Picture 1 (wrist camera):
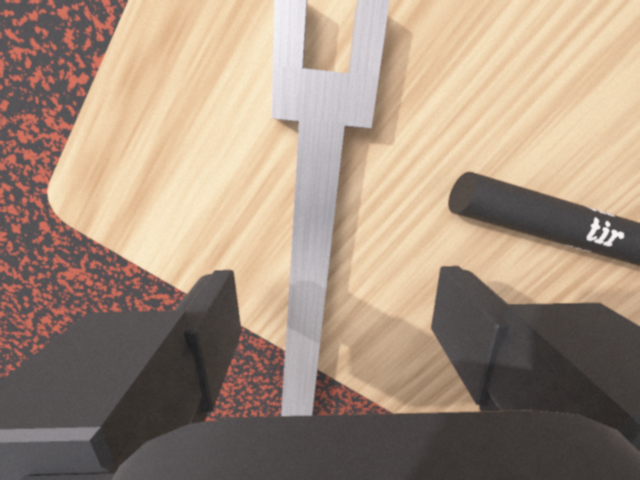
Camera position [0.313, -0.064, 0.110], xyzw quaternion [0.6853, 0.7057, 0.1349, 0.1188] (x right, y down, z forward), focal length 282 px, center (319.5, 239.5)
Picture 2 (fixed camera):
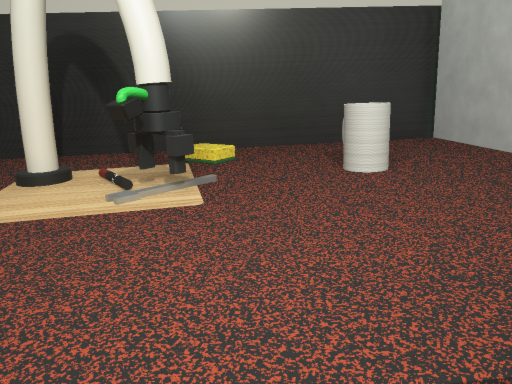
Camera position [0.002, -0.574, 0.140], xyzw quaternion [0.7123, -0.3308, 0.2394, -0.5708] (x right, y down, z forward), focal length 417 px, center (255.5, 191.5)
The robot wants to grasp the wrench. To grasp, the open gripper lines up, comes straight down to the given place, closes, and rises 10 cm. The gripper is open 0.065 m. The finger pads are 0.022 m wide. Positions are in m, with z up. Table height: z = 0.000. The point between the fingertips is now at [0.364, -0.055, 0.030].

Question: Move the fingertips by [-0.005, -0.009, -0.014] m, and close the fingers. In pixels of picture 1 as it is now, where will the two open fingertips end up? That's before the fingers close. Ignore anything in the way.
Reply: [222, 268] and [397, 265]

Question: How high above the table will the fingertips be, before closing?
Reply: 0.015 m

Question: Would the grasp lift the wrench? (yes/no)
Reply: no
